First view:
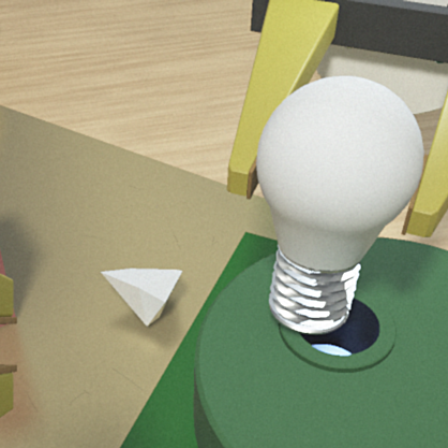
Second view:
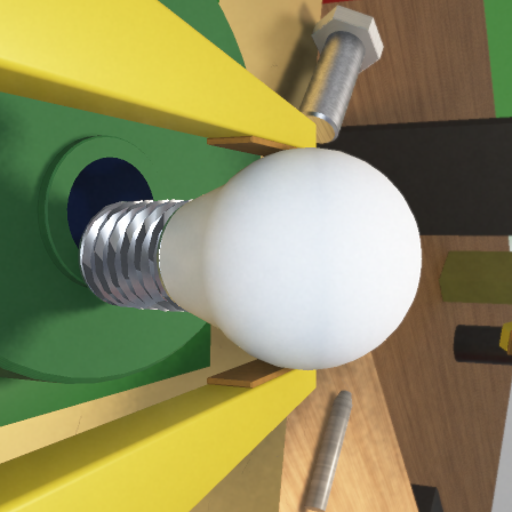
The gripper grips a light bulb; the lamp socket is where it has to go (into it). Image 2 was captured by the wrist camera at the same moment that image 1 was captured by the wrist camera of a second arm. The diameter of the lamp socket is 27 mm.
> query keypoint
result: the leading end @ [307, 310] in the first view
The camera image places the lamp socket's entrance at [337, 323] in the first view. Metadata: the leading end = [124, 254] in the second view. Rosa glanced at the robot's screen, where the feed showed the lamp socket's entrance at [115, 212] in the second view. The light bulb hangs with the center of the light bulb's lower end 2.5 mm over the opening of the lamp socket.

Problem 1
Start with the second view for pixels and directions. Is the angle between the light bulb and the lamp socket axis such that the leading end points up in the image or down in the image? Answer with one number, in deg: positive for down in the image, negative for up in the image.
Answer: 0
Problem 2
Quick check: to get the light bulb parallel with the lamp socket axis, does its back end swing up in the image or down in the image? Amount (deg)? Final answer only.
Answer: 0°
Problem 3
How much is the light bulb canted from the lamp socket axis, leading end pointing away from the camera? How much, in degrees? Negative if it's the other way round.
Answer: 7
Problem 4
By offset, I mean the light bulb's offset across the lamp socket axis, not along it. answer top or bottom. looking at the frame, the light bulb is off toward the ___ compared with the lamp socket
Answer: bottom
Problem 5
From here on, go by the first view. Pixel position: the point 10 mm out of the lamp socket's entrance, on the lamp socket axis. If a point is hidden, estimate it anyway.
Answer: [342, 301]
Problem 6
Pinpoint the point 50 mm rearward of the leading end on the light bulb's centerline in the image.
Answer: [335, 174]
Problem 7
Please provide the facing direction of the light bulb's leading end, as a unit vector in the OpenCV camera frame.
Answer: [-0.02, 0.77, 0.64]
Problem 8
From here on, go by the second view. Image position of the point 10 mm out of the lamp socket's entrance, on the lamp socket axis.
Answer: [148, 212]
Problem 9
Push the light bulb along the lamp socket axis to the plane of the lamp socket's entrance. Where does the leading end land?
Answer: [116, 254]
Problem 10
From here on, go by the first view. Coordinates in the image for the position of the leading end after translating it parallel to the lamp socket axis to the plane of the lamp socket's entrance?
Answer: [306, 315]
